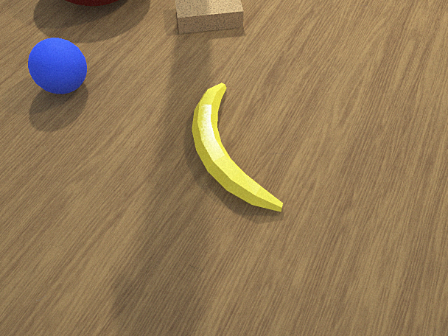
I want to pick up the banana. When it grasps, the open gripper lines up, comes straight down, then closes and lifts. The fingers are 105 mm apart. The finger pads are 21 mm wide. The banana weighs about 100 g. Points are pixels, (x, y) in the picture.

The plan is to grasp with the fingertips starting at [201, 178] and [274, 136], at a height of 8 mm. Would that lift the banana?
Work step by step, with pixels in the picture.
Way in: clear.
The fingers overlap it by 19 mm from their tips.
Width at the pads: 34 mm
Once gripped, the pads press on it about 5° from head-on.
Weight: about 100 g
Center of mass: [219, 144], 30 mm horizontally from the middle of where it's gripped
The pads can hold that.
Answer: Yes.
